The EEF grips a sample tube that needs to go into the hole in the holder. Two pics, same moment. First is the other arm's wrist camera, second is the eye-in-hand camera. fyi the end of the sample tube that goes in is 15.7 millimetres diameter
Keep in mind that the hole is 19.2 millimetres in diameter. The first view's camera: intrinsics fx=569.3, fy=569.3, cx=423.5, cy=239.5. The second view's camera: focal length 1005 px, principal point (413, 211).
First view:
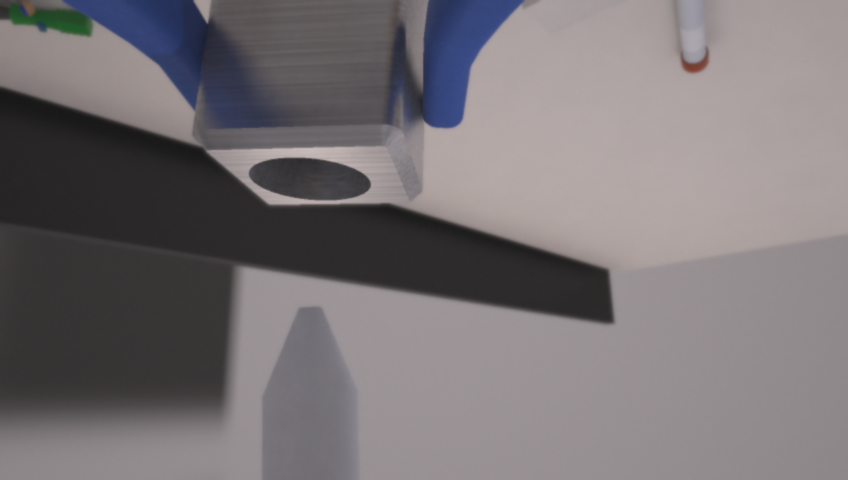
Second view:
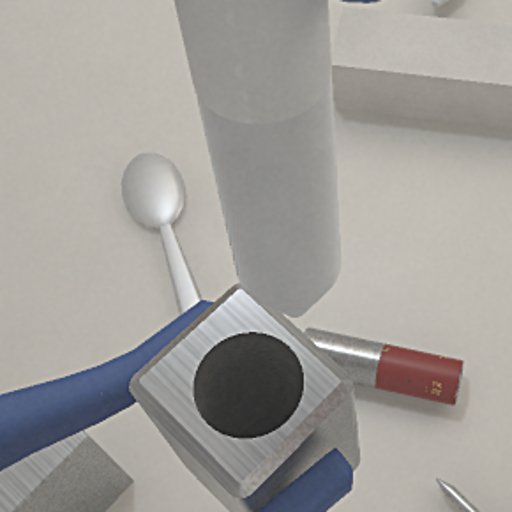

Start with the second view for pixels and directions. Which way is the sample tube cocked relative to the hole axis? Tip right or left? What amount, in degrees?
left, 3°
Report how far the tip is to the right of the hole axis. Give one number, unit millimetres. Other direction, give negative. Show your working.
Tip at (295, 307), hole at (248, 384)
Gap along the axis ≈ 18.7 mm
Pushed straight in, it lands at (303, 347)
Its miss has a component of 63.3 px right
Scale that way ≈ 5.79 px/mm
Offset = 63.3 / 5.79 = 10.9 mm
=> 10.9
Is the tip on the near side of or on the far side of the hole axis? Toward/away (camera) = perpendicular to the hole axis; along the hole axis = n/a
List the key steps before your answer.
The second view: tip at (295, 307), hole at (248, 384)
The first view: tip at (310, 307), hole at (310, 181)
Let g be the gap along the axis, d the offset away from the second view's camera, and s the offset to the right in the second view
s ≈ 10.9 mm
In the second view it looks 8.5 mm out along the axis: 0.34 g + 0.94 d - 0.09 s = 8.5
In the first view it looks 21.4 mm out along the axis: 0.94 g + 0.05 d + 0.34 s = 21.4
Solving: g = 18.6 mm, d = 3.3 mm
=> far side
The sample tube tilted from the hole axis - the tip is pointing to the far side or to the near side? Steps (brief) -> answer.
If it were straight, the sample tube would be seen about 23° from end-on
It's seen about 29° from end-on
Its tail end leans 29 - 23 = 6° to the far side, so its tip points to the near side
=> near side
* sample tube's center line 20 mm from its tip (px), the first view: (311, 429)
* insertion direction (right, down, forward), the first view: [0.03, -0.97, 0.26]
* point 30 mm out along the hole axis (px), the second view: (223, 320)
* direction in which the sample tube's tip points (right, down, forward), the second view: [-0.03, 0.56, 0.83]
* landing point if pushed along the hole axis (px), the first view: (318, 203)
